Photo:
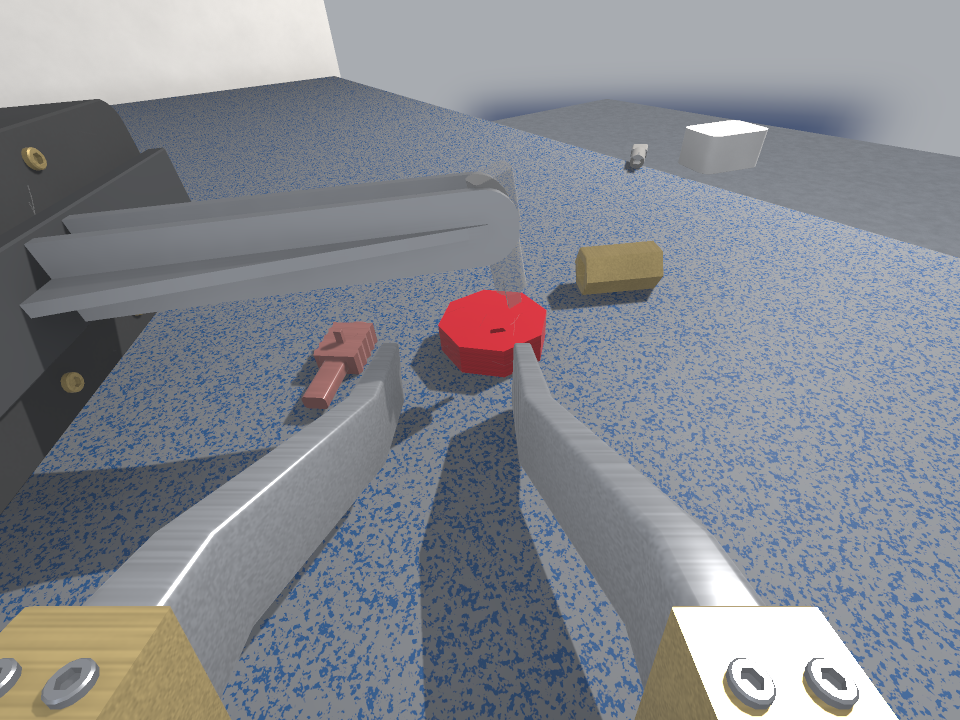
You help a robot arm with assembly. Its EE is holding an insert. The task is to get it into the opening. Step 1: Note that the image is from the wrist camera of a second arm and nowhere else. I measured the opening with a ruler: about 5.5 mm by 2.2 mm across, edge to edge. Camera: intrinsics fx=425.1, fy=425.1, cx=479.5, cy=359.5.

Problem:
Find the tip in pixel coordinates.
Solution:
x=514, y=303
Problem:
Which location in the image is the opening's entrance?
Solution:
x=497, y=330
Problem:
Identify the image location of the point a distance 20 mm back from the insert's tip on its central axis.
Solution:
x=504, y=251
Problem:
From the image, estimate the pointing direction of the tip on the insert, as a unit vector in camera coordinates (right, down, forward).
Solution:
[0.20, 0.63, 0.75]
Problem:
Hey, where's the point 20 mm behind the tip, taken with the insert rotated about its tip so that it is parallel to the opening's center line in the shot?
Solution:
x=514, y=244
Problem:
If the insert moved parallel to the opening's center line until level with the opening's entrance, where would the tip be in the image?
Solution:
x=514, y=335
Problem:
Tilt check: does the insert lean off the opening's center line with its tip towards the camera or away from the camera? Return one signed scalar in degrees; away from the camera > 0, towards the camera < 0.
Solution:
10
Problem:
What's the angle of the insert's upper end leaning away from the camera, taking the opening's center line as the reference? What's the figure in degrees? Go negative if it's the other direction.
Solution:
-10
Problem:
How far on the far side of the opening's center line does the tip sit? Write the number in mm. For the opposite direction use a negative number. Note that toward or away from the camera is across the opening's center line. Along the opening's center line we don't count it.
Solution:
-3.2
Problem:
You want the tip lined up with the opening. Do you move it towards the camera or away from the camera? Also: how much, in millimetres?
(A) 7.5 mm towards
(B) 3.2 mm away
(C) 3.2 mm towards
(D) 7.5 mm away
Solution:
B
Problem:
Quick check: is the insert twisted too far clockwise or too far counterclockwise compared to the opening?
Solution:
counterclockwise
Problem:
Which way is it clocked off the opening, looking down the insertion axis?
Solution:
Counterclockwise
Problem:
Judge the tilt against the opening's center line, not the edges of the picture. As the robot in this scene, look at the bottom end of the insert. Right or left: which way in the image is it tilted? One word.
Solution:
right
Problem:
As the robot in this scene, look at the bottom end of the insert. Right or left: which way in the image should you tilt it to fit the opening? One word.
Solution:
left
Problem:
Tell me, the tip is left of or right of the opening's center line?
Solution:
right
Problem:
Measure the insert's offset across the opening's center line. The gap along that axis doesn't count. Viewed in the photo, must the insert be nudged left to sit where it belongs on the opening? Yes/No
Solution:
Yes
